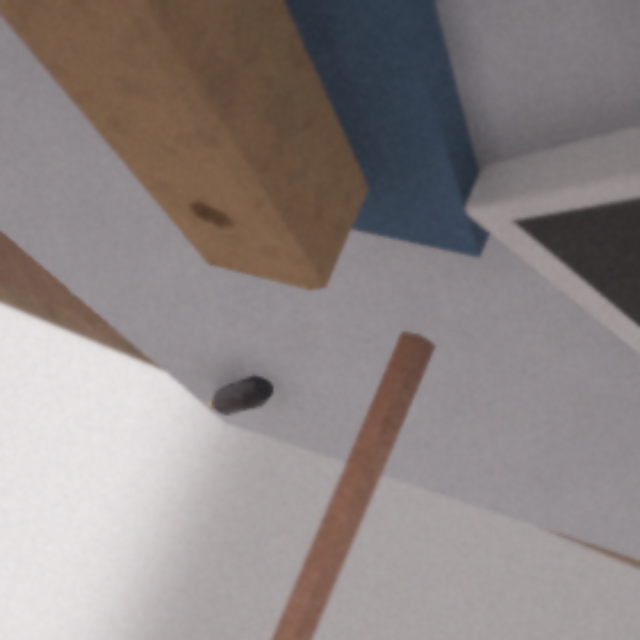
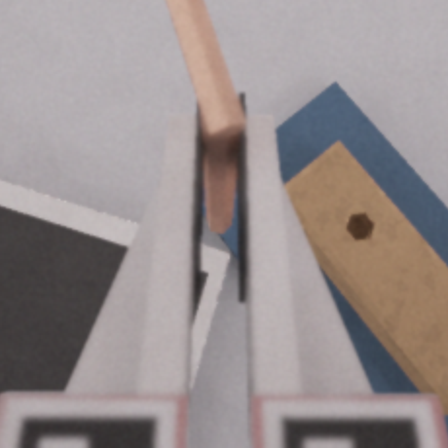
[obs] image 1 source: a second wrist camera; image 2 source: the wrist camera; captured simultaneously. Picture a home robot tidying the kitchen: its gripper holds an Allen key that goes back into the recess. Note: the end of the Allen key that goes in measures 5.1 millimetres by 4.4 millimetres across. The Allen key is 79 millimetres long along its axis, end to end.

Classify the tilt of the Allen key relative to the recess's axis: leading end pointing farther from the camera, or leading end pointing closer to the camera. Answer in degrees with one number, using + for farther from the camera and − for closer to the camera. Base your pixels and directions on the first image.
0
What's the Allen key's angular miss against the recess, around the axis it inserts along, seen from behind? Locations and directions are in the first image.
20 degrees clockwise
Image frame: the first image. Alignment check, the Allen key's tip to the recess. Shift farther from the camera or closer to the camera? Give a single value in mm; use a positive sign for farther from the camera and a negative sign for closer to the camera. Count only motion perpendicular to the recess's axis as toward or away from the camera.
-6.4
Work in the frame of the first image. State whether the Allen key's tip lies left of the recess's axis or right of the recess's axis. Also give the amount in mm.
27.7 mm right
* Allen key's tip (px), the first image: [418, 340]
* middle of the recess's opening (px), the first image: [211, 217]
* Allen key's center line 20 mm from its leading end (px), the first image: [353, 492]
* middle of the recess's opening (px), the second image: [360, 226]
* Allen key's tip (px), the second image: [219, 221]
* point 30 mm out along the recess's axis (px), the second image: [387, 196]
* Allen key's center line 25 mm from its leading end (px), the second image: [219, 196]
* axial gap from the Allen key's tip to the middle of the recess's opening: 1.3 mm
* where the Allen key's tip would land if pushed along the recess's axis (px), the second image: [219, 222]
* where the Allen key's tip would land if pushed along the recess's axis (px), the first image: [422, 330]
